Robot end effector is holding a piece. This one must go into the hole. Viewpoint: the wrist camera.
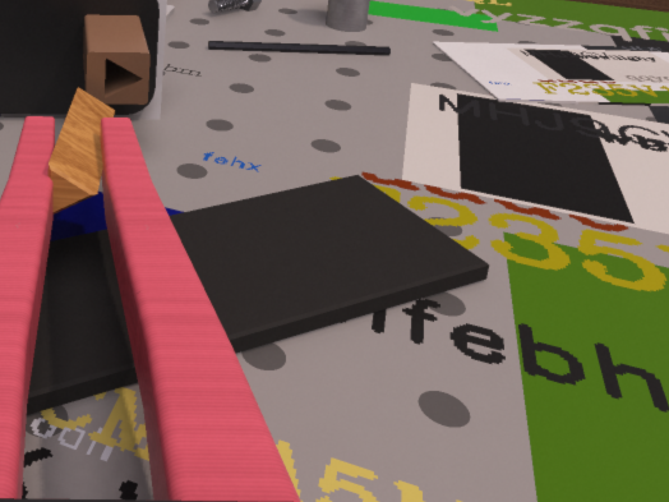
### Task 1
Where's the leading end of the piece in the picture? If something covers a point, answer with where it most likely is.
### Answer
(90, 108)
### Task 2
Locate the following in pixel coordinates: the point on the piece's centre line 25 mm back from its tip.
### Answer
(79, 142)
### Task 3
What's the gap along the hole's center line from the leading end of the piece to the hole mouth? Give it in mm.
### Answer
6.0 mm
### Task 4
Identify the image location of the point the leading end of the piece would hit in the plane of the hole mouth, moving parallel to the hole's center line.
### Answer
(89, 98)
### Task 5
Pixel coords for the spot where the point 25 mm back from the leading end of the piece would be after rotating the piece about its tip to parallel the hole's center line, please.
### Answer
(93, 155)
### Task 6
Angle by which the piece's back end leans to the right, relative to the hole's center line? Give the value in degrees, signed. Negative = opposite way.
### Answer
-6
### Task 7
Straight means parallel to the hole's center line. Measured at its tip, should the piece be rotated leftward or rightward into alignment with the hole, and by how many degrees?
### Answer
Leftward, 6°
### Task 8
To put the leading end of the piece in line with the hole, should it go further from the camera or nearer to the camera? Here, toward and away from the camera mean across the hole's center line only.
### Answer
nearer
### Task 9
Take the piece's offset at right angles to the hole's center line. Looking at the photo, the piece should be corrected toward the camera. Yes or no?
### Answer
Yes
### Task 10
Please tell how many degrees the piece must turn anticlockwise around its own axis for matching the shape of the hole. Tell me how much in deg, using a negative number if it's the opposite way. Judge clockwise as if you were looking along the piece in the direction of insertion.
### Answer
0
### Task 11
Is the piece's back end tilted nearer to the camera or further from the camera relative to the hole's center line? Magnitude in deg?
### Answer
nearer, 8 deg
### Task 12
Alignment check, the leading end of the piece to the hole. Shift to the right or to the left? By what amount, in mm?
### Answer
right, 7.8 mm
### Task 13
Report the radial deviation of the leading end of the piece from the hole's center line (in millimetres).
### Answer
9.0 mm
